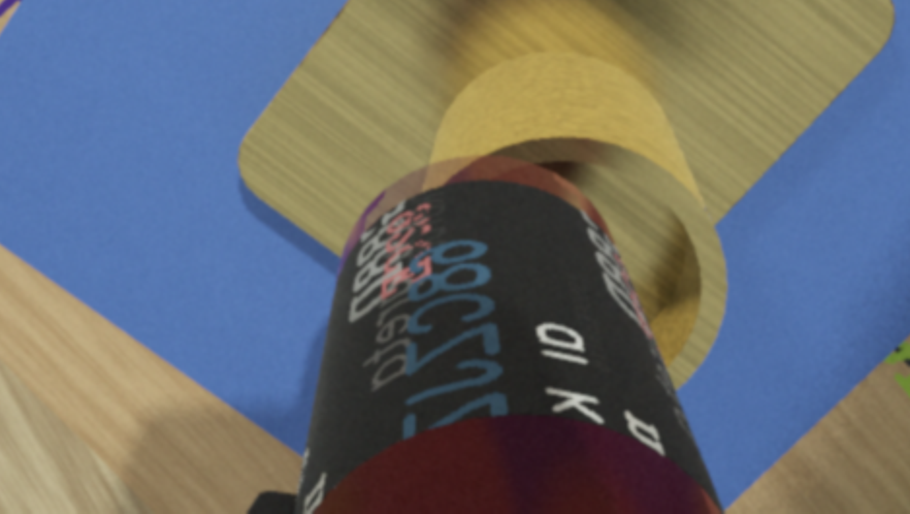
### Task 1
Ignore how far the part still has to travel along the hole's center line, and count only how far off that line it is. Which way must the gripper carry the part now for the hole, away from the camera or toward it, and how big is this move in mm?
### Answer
Away from the camera, 7 mm.
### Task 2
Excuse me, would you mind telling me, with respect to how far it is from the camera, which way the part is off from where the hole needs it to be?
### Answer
Too near the camera
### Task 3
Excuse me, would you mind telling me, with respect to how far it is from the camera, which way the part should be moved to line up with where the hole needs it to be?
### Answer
Farther from the camera
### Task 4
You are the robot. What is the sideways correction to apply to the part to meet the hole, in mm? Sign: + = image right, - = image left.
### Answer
+10 mm
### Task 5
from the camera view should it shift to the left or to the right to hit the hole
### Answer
to the right
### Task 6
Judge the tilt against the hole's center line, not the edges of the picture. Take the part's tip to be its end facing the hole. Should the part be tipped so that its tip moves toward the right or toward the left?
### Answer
Its tip should move toward the right.
